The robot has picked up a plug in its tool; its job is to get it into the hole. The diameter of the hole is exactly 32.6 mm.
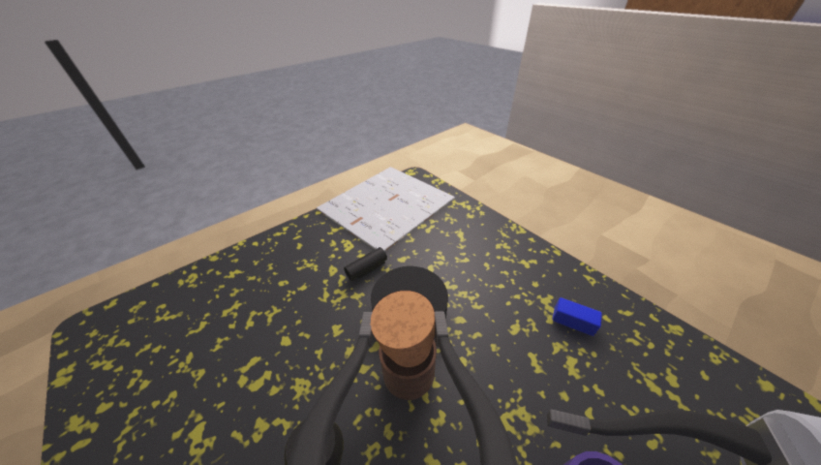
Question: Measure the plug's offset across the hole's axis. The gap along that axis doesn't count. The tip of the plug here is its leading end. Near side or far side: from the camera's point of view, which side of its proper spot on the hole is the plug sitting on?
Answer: Near side
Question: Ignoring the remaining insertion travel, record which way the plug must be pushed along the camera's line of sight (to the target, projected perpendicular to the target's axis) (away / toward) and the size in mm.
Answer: Away, 3.3 mm
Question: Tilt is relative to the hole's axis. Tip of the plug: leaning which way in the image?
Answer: Right
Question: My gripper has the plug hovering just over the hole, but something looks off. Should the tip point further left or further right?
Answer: Further left.
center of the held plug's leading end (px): [409, 345]
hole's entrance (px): [407, 349]
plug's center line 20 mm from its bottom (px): [405, 328]
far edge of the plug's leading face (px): [408, 326]
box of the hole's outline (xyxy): [381, 325, 433, 376]
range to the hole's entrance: 20.1 cm
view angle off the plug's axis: 28 degrees
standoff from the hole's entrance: 11.0 mm
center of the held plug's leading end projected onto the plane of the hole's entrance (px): [410, 354]
